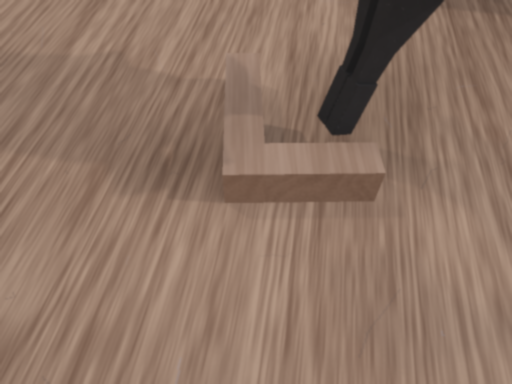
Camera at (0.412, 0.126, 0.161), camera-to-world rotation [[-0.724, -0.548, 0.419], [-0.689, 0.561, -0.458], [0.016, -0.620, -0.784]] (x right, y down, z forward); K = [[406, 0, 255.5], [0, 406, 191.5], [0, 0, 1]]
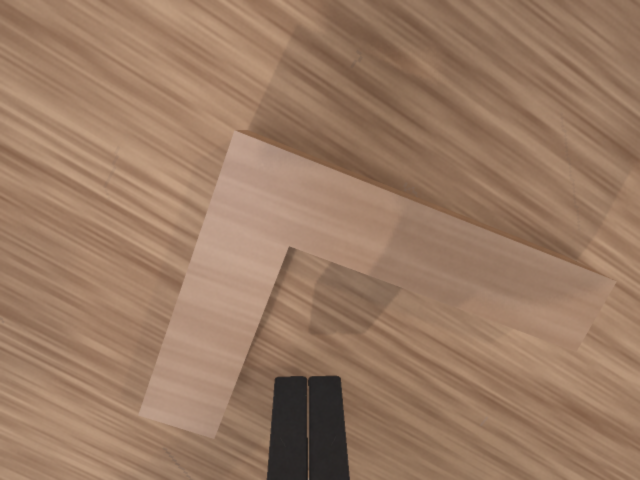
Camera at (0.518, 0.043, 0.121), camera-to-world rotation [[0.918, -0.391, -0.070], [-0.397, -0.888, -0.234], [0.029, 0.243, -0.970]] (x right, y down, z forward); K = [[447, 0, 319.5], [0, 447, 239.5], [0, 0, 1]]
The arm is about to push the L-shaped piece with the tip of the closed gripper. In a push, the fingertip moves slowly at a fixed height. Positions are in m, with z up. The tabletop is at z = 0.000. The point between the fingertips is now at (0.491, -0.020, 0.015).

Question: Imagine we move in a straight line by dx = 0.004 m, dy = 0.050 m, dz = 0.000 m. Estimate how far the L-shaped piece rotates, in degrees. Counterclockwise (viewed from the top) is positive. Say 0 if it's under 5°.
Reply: -31

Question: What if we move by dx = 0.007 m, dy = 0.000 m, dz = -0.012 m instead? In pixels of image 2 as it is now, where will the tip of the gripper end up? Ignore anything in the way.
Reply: (329, 359)

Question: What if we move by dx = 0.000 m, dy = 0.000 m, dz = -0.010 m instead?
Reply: (307, 372)

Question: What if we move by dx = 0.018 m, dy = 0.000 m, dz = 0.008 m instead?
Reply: (377, 383)

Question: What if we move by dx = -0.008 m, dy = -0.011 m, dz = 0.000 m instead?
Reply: (297, 437)
